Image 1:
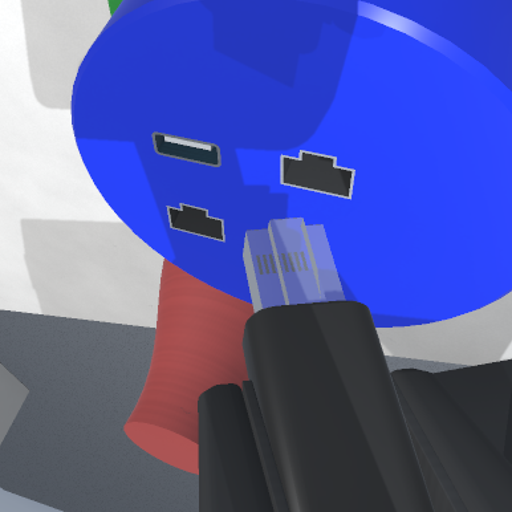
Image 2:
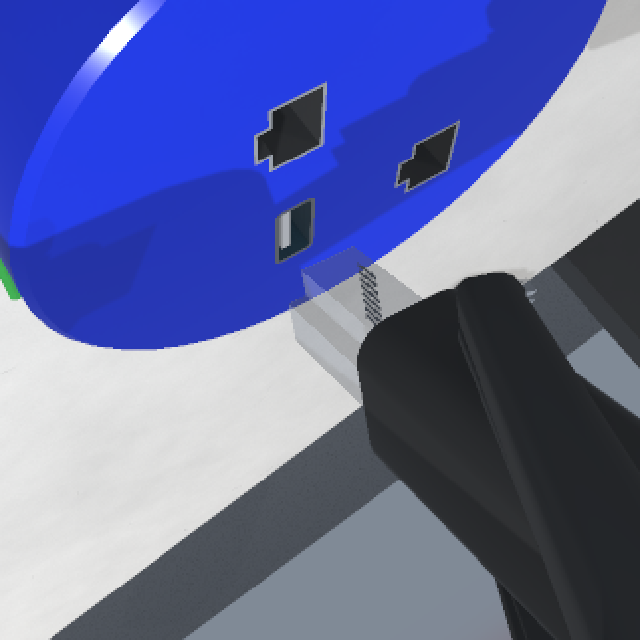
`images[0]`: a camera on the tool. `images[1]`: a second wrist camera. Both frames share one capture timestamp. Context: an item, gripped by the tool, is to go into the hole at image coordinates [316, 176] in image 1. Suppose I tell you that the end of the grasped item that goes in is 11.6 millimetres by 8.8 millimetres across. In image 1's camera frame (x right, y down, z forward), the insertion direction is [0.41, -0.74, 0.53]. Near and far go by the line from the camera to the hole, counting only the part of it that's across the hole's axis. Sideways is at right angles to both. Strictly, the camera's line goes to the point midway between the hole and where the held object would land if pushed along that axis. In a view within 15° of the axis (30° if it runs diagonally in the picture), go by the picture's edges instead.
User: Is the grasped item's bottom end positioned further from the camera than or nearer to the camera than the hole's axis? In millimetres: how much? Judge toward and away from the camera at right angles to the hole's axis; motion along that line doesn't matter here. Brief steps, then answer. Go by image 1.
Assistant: Image 1: tip at (281, 238), hole at (316, 176)
Image 2: tip at (334, 300), hole at (297, 128)
Let g be the gap along the axis, d the offset away from image 1's camera, and s the offset to the right in image 1
s ≈ -1.8 mm
In image 1 it looks 10.7 mm out along the axis: 0.76 g + 0.65 d + 0.01 s = 10.7
In image 2 it looks -8.4 mm across the axis (right is positive): 0.85 d + 0.53 s = -8.4
Solving: g = 21.6 mm, d = -8.8 mm
Answer: 8.8 mm nearer

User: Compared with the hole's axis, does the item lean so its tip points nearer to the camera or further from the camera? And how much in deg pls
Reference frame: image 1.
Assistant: 4° further

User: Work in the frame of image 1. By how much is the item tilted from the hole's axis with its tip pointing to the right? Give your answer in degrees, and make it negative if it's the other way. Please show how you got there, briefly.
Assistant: Tip at (281, 238)
30 mm back along its center line: (329, 430)
If it were straight, that would be at (215, 414)
The difference has a component of 112.2 px to the right
At about 8.07 px/mm, that's 112.2 / 8.07 = 13.9 mm
Its rear end leans asin(13.9 / 30) = 28° that way, so its tip points to the left
Answer: -28

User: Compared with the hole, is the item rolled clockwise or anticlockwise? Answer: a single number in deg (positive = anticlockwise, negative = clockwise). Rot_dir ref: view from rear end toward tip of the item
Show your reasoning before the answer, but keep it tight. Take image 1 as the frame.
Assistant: Across its tip, its midline runs from (244, 242) to (318, 235)
Matched to the hole, that would run from (243, 244) to (319, 233)
So it's rolled about 6° clockwise
Answer: -6

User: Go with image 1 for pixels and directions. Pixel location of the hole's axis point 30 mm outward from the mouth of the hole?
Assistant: (266, 314)

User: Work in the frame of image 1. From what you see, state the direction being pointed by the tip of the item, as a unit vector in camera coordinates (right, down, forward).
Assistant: [-0.06, -0.78, 0.62]

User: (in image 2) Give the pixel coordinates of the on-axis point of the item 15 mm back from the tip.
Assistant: (417, 372)

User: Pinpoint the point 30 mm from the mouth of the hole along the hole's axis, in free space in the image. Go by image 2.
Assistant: (448, 322)

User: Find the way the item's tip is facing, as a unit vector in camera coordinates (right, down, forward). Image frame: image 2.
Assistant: [-0.44, -0.33, 0.84]

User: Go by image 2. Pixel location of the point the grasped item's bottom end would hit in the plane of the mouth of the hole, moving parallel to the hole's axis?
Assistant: (234, 161)

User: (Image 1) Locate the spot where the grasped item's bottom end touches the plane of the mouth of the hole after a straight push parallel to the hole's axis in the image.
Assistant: (317, 142)
